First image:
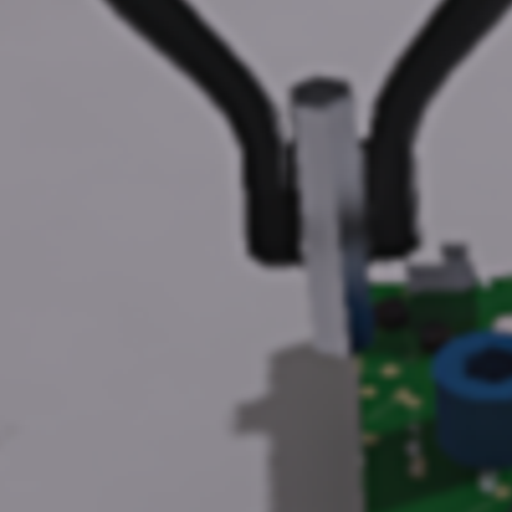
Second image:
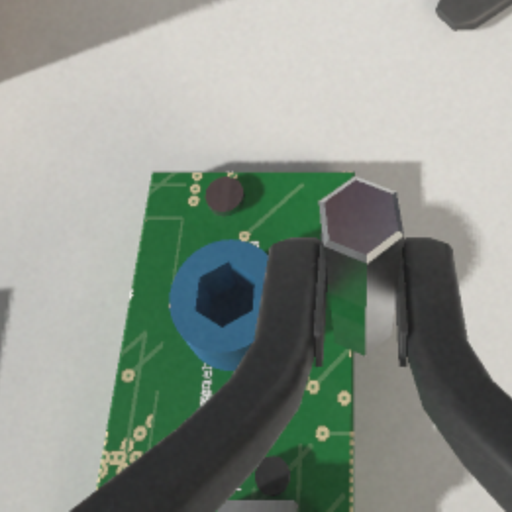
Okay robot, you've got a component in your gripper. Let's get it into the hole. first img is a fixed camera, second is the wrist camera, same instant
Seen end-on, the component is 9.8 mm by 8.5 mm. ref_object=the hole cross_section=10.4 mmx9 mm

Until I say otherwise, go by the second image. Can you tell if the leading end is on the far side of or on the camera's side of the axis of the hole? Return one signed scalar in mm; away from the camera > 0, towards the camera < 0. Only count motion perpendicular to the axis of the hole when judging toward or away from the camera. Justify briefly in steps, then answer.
The second image: leading end at (360, 323), hole at (225, 293)
The first image: leading end at (343, 341), hole at (494, 364)
Let g be the gap along the axis, d the offset away from the second image's camera, and s the offset to the right in the second image
s ≈ 18.8 mm
In the second image it looks -13.9 mm out along the axis: 0.33 g + 0.92 d - 0.21 s = -13.9
In the first image it looks 4.4 mm out along the axis: 0.82 g - 0.54 d - 0.2 s = 4.4
Solving: g = 2.3 mm, d = -11.6 mm
So: -11.6
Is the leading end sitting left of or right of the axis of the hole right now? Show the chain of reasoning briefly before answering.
Leading end at (360, 323), hole at (225, 293)
Gap along the axis ≈ 2.2 mm
Pushed straight in, it lands at (360, 327)
Its miss has a component of 122.4 px right
Scale that way ≈ 6.51 px/mm
Offset = 122.4 / 6.51 = 18.8 mm
So: right
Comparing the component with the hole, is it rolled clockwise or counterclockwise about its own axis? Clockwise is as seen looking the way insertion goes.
counterclockwise
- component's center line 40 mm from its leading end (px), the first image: (322, 104)
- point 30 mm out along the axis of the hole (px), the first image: (484, 191)
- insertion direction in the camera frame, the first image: [-0.06, 0.79, 0.62]
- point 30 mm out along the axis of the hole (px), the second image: (190, 221)
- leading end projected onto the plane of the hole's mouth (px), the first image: (344, 353)
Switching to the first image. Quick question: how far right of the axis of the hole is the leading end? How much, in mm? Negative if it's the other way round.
-21.4
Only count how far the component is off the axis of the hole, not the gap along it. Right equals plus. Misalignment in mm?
-21.4 mm
